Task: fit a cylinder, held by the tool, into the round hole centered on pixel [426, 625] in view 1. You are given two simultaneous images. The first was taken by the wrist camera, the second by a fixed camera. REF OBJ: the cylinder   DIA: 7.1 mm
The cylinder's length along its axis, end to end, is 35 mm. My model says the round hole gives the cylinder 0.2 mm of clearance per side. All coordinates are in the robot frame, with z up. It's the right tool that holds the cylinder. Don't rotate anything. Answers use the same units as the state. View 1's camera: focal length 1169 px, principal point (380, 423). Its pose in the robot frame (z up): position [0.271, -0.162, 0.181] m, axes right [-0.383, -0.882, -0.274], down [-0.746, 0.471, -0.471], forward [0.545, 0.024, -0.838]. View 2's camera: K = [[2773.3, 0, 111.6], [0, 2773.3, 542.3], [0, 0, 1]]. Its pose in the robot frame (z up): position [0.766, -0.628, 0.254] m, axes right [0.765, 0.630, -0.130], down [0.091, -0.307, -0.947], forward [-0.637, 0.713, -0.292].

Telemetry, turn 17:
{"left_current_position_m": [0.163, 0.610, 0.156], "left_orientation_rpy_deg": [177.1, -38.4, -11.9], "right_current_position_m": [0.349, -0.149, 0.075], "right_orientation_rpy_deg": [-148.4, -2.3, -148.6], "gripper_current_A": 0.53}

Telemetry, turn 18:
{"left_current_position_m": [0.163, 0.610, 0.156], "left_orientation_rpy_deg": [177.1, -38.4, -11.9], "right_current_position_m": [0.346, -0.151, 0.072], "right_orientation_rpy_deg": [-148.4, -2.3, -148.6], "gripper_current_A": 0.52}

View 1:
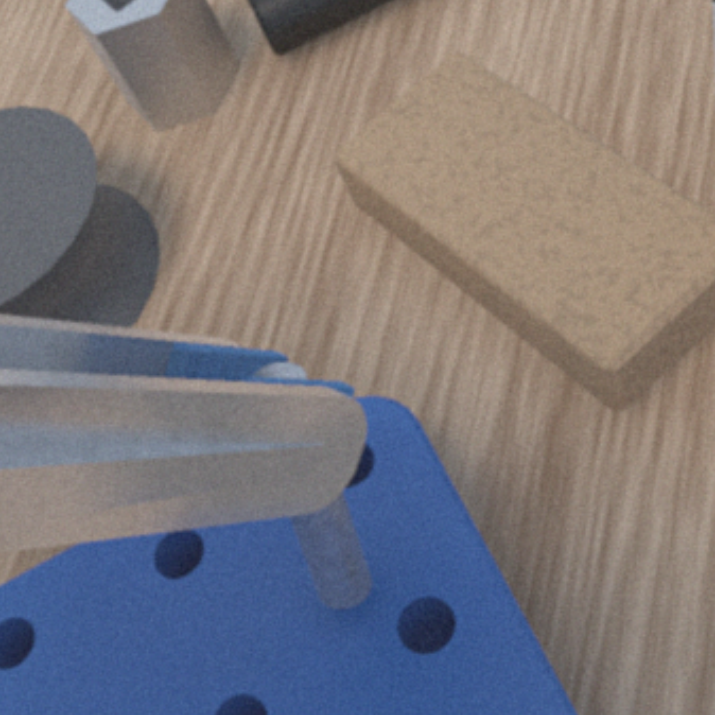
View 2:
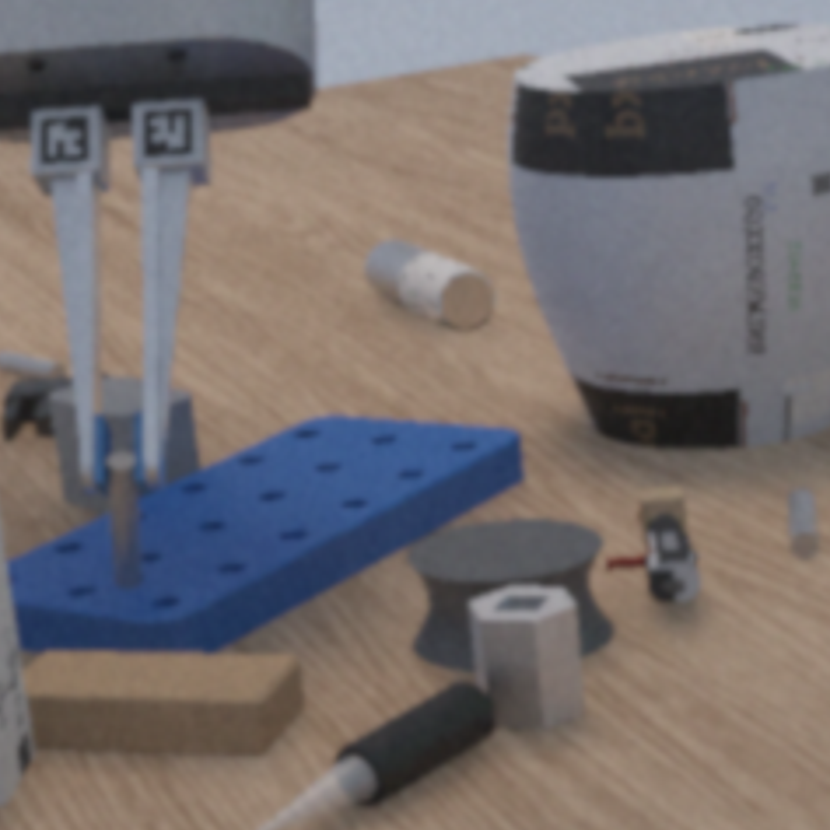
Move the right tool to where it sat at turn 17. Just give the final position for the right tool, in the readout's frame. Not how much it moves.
[0.349, -0.149, 0.075]
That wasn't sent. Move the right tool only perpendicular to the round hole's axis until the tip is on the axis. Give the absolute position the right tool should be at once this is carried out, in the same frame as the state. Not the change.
[0.337, -0.158, 0.072]
